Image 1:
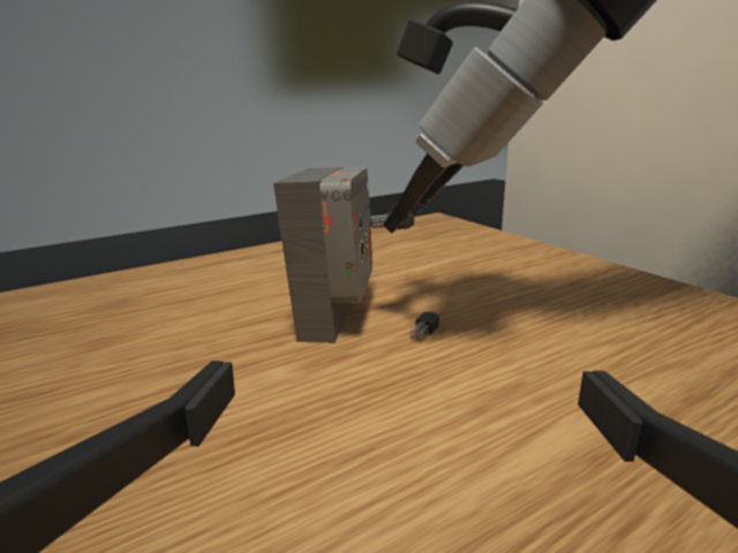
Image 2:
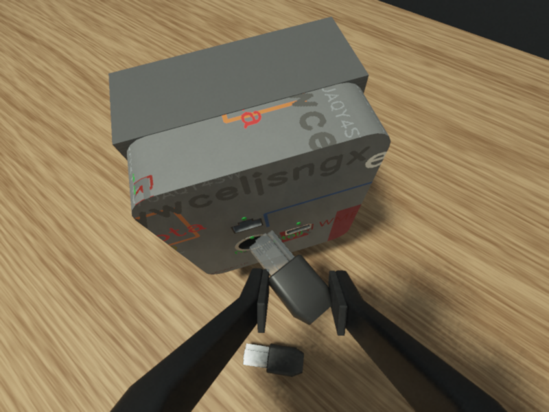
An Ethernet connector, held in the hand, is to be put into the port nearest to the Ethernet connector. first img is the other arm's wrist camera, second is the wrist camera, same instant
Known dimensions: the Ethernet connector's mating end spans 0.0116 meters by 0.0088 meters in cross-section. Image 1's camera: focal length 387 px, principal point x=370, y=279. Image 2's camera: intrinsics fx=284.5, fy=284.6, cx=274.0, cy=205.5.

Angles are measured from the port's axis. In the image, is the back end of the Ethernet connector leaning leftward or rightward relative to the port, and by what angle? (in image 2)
Rightward, 22°

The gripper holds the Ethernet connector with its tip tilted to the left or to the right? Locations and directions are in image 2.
The tip is tilted to the left.

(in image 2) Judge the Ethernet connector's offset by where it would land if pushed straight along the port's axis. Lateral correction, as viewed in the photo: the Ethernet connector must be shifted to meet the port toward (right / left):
Left
